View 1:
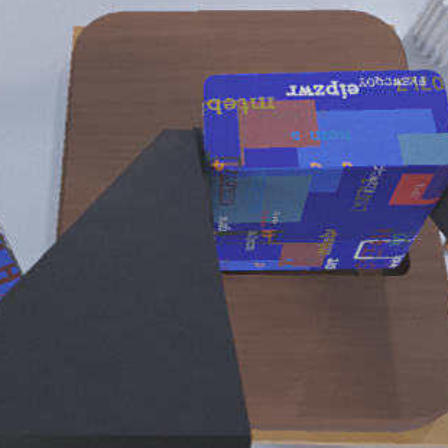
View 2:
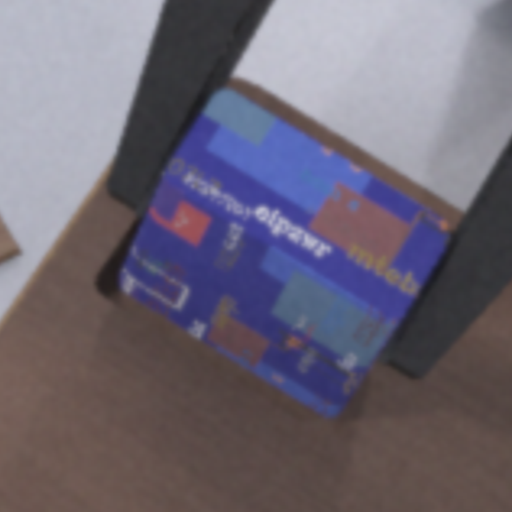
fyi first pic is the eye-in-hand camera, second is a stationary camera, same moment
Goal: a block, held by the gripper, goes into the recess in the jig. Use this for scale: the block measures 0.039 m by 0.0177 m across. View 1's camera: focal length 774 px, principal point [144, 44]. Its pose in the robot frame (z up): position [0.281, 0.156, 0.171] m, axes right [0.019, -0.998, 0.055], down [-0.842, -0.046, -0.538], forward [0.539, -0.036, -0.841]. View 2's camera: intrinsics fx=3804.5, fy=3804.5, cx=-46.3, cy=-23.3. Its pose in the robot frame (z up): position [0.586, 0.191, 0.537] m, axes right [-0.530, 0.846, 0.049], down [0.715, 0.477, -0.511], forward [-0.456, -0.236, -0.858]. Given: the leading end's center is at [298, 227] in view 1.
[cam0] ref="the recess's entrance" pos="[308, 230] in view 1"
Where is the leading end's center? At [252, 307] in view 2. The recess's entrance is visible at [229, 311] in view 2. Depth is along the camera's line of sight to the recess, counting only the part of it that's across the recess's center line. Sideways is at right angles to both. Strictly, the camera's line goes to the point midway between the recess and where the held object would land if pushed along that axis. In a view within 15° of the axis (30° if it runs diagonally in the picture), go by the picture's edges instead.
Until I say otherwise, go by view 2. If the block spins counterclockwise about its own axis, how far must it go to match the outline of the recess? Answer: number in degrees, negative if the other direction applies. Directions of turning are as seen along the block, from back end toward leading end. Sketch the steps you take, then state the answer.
Across its leading end, its midline runs from [142, 240] to [362, 376]
Matched to the recess, that would run from [143, 238] to [361, 377]
So it's rolled about 1° counterclockwise
=> -1

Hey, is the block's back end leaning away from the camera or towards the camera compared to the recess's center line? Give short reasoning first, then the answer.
If it were straight, the block would be seen about 26° from end-on
It's seen about 22° from end-on
Its back end leans 26 - 22 = 4° towards the camera, so its leading end points away from the camera
=> towards

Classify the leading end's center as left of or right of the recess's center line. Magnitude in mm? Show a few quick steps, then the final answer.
Leading end at [252, 307], recess at [229, 311]
Gap along the axis ≈ 3.9 mm
Pushed straight in, it lands at [247, 317]
Its miss has a component of 18.4 px right
Scale that way ≈ 6.6 px/mm
Offset = 18.4 / 6.6 = 2.8 mm
=> right, 2.8 mm
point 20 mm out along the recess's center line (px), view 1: [323, 194]
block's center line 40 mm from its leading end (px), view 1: [324, 130]
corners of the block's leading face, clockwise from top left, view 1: [201, 189], [386, 186], [402, 268], [204, 271]
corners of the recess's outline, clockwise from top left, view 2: [150, 196], [371, 335], [311, 429], [87, 287]
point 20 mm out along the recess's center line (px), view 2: [255, 259]
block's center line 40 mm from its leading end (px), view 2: [303, 213]
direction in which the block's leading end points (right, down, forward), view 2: [-0.11, 0.42, 0.90]
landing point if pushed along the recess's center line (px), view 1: [295, 233]

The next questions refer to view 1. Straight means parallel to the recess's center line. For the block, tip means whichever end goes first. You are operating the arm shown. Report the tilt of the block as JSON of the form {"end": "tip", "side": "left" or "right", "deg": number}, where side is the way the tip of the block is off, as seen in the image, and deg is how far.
{"end": "tip", "side": "right", "deg": 2}

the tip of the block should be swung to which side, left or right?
left
